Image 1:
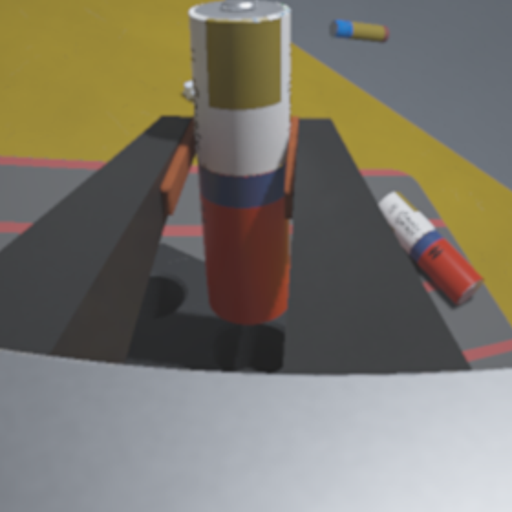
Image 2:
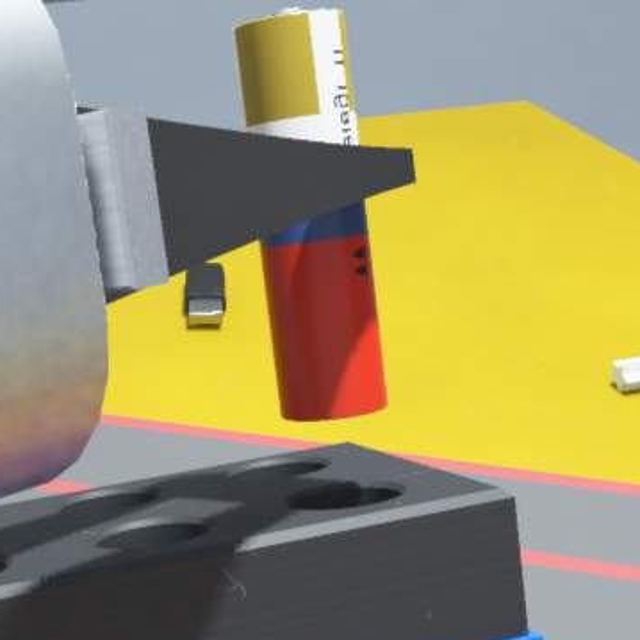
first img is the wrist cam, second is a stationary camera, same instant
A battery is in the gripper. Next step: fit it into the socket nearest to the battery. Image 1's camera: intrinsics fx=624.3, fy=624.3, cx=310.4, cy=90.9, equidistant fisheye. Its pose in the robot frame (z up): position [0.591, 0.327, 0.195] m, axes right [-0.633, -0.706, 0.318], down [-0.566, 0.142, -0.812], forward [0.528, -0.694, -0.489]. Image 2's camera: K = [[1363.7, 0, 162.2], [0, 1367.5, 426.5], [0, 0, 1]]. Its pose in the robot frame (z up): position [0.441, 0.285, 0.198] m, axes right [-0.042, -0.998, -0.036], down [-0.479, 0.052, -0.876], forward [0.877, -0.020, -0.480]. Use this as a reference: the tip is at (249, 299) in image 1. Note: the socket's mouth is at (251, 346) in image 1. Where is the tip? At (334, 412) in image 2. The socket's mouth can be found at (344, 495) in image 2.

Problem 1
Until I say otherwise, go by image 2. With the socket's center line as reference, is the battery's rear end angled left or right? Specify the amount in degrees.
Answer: 0 degrees
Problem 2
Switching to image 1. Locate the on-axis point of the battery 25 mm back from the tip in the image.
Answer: (244, 203)
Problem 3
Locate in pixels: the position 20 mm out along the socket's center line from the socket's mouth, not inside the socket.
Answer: (248, 279)
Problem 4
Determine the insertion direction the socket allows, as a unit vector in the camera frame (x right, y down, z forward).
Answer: [-0.01, 0.94, 0.33]
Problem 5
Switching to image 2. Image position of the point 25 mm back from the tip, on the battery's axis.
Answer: (316, 265)
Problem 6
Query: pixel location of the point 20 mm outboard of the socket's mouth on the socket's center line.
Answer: (330, 379)
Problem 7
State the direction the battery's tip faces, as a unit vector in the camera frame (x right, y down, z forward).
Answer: [0.14, 0.98, 0.14]
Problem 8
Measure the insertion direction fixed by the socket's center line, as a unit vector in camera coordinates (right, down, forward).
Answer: [0.14, 0.98, 0.14]
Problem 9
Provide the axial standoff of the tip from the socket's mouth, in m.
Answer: 0.0144
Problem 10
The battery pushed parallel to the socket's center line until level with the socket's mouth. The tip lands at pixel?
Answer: (344, 495)
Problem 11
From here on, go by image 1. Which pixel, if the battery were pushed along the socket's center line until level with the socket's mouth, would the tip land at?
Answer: (251, 345)
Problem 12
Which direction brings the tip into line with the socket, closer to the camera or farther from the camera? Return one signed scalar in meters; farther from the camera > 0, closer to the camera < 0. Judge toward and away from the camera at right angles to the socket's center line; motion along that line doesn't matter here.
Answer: -0.0001
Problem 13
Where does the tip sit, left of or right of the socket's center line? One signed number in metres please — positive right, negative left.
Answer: 0.0000
